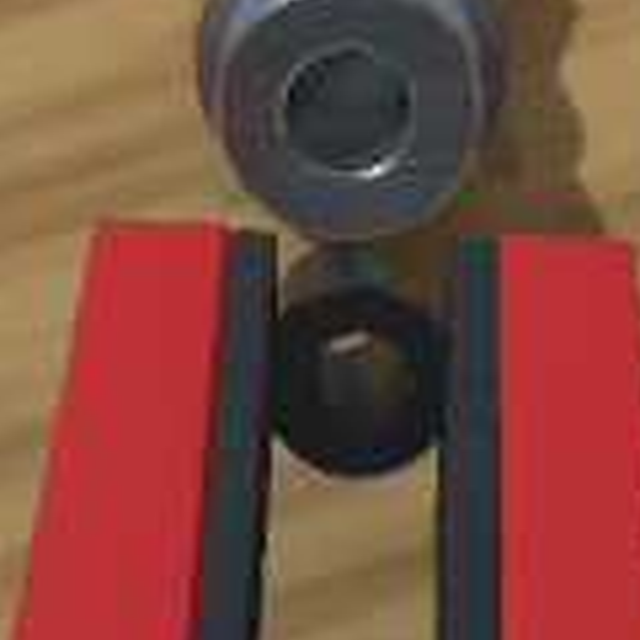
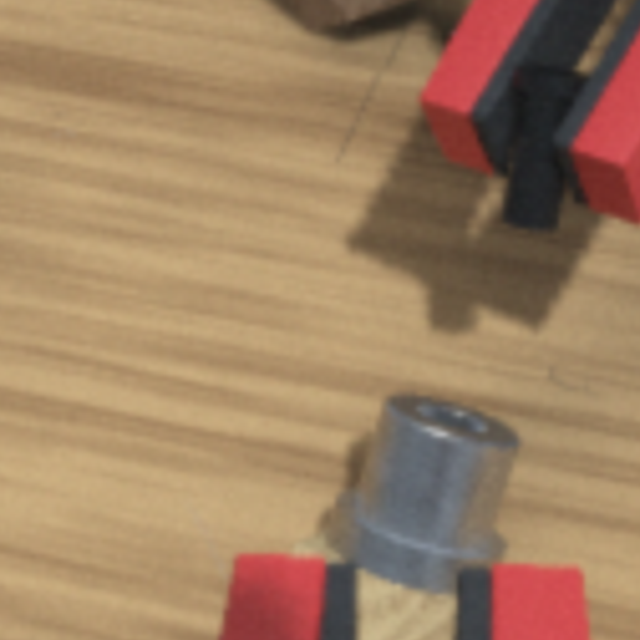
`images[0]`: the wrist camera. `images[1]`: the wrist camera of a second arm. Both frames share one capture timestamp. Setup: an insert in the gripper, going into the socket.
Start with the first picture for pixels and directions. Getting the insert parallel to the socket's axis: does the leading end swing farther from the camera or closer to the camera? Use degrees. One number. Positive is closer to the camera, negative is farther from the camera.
7
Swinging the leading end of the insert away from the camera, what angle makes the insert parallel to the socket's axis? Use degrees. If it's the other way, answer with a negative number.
-7
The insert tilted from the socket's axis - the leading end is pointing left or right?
left
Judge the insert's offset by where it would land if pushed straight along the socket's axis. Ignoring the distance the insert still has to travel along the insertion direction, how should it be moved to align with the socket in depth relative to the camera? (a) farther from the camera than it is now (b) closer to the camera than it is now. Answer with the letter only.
b
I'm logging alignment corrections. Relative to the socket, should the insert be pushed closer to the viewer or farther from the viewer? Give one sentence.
It should be pushed closer to the viewer.
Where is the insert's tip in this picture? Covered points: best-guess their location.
[338, 305]
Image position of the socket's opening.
[348, 112]
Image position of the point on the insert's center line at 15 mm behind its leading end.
[357, 376]
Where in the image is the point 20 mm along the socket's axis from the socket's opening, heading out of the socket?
[341, 215]
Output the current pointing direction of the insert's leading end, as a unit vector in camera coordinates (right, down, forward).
[-0.06, -0.12, 0.99]
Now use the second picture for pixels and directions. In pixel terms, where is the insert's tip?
[528, 223]
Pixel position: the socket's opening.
[453, 418]
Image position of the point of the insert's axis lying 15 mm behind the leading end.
[553, 83]
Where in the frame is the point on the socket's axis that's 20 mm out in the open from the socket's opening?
[506, 240]
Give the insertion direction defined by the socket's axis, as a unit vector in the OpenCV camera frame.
[-0.27, 0.93, 0.26]
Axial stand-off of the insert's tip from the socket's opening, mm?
21.9 mm
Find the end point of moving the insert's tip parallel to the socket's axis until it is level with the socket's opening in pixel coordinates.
[470, 415]
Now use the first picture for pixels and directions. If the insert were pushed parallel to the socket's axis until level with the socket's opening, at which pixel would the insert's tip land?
[346, 181]
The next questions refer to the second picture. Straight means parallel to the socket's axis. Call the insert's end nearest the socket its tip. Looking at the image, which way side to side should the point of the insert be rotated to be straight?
Left
